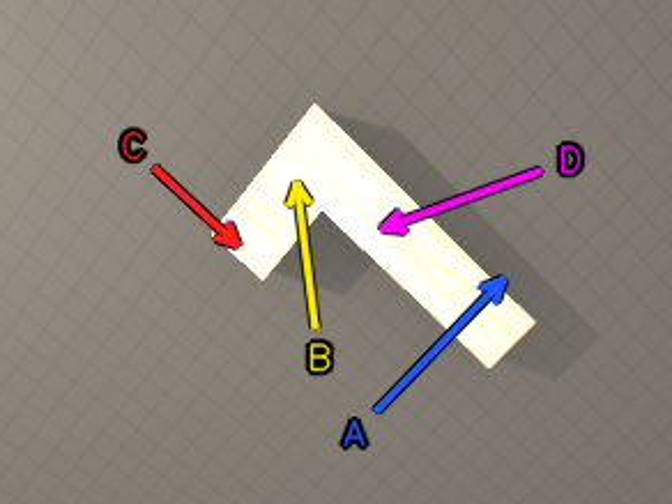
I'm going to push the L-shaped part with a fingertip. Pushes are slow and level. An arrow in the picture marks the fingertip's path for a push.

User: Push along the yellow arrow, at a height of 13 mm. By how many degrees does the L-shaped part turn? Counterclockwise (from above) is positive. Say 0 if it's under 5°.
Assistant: -31

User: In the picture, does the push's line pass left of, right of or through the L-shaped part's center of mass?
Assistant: Left of it

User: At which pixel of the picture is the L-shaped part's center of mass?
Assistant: (374, 236)

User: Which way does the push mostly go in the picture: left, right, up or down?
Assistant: up

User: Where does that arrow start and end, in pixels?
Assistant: From (315, 326) to (296, 184)
